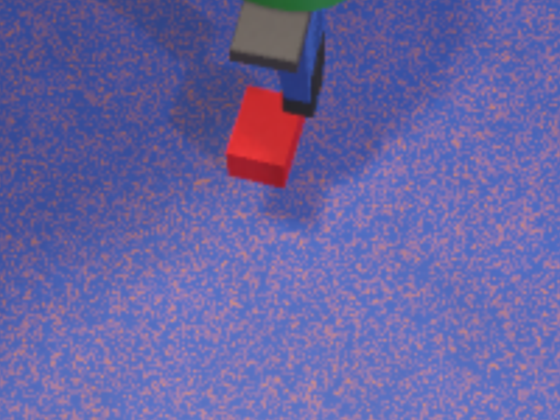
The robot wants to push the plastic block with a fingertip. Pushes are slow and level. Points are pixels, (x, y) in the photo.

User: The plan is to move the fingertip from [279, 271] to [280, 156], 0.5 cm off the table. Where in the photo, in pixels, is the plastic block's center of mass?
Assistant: [266, 137]

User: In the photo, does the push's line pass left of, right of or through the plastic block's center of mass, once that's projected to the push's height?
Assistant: Right of it

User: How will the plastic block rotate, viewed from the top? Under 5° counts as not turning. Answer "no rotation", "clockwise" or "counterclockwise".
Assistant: counterclockwise
